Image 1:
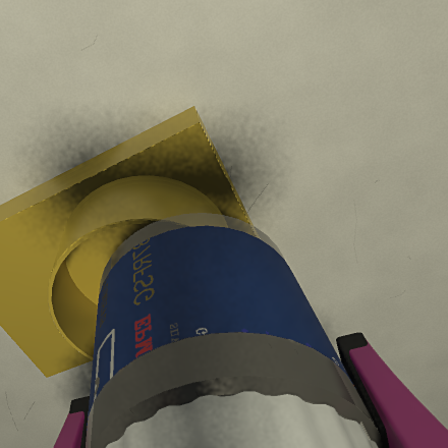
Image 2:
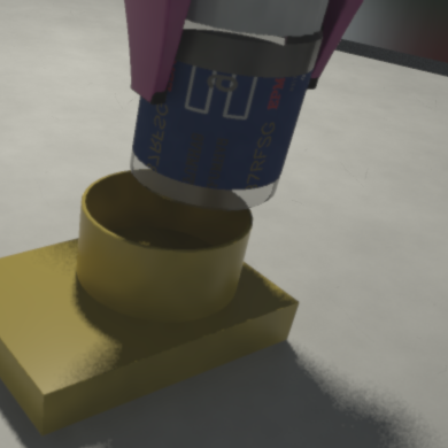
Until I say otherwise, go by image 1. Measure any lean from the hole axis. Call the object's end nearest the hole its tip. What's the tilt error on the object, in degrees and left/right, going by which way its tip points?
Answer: 2° left
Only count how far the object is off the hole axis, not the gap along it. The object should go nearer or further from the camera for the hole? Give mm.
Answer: Further, 11 mm.
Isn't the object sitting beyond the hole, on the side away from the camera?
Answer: No
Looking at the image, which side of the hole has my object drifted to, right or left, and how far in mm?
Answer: Right, 17 mm
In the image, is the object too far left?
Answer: No
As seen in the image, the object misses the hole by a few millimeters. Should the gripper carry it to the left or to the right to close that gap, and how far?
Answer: To the left, 17 mm
